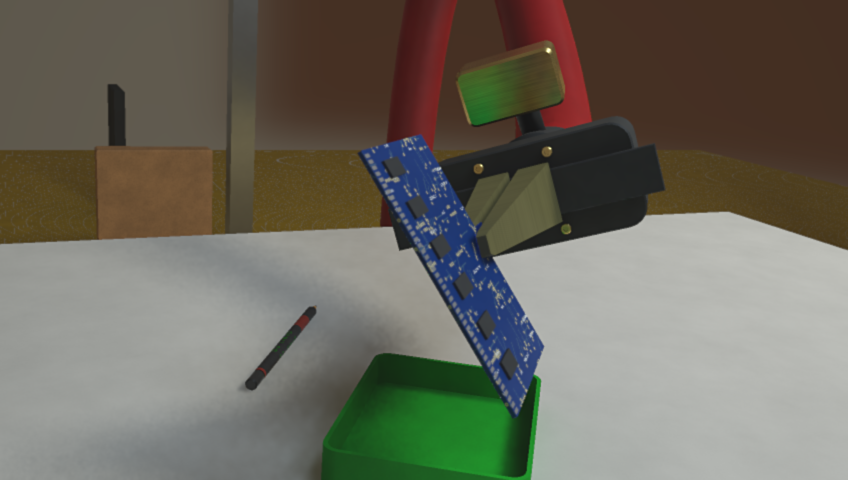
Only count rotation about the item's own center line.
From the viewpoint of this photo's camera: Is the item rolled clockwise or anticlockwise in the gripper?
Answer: anticlockwise
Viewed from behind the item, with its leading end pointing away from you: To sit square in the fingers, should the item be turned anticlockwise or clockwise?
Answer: anticlockwise
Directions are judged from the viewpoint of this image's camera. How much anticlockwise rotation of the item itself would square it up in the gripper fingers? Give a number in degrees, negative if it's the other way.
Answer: -15.9
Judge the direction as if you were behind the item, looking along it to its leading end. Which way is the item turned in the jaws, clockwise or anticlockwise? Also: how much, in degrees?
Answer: clockwise, 15.9°
